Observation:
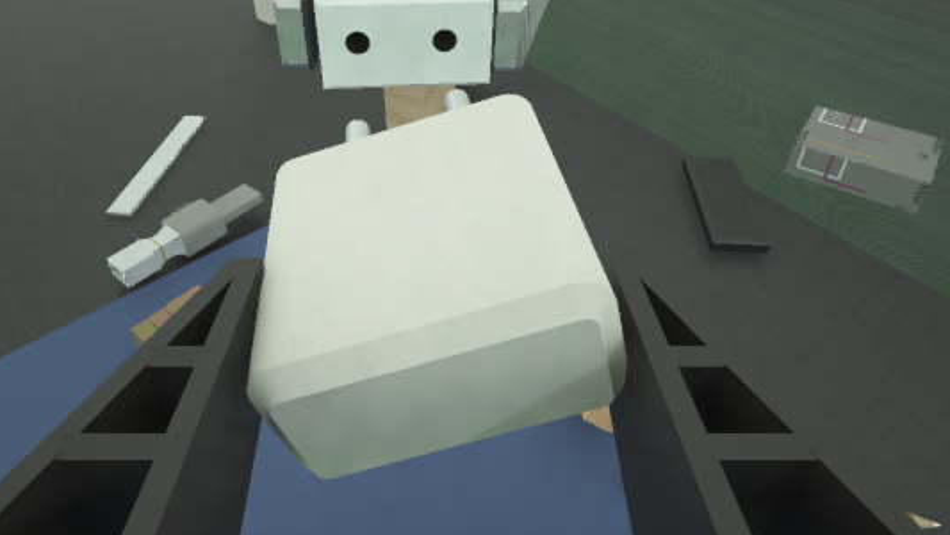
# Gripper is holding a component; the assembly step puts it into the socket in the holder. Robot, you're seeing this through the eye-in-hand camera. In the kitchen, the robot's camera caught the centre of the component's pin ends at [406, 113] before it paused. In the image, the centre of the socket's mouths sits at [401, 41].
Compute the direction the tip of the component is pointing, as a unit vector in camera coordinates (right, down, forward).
[-0.11, -0.60, 0.80]
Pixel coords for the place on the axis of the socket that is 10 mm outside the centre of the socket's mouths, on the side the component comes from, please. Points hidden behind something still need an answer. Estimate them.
[402, 63]
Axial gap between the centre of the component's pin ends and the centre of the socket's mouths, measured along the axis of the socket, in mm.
29.6 mm
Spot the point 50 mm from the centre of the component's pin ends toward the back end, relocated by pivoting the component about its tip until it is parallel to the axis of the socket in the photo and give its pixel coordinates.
[417, 322]
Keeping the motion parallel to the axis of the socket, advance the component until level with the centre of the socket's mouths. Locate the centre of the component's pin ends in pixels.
[402, 42]
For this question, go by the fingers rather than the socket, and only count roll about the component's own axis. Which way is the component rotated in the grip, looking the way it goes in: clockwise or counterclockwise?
counterclockwise
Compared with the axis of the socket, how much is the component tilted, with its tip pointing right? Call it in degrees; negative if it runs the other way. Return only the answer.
-3
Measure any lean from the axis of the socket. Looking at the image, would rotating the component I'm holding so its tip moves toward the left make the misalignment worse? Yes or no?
Yes
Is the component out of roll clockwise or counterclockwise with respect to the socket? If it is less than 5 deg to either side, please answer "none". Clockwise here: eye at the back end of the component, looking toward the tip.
Counterclockwise
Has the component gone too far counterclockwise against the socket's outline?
Yes
